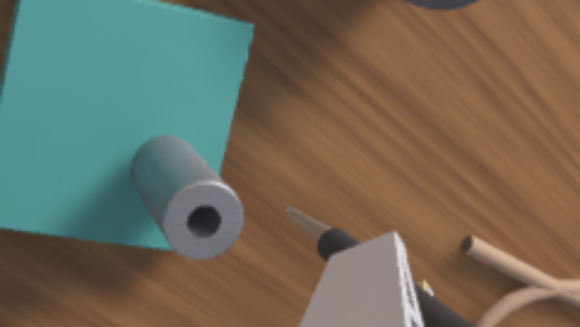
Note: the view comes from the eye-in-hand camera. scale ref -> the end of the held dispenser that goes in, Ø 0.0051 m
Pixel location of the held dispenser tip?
(286, 207)
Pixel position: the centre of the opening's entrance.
(204, 221)
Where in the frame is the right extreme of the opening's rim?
(221, 219)
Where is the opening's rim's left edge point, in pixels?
(186, 224)
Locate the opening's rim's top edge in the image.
(203, 205)
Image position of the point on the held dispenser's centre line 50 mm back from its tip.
(421, 312)
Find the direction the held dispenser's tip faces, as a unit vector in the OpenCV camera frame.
[-0.51, -0.27, 0.82]
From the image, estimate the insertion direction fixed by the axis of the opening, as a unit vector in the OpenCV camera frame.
[-0.43, -0.24, 0.87]
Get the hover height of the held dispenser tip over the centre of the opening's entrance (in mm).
1.9 mm
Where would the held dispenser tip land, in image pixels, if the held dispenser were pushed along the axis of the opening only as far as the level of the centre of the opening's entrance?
(282, 204)
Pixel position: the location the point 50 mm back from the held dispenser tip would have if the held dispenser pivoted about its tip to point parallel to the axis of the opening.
(395, 308)
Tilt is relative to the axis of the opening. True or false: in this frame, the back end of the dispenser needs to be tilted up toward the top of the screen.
True
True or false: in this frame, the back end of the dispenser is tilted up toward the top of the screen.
False
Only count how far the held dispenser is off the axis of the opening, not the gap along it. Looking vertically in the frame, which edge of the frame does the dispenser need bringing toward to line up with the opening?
The bottom edge
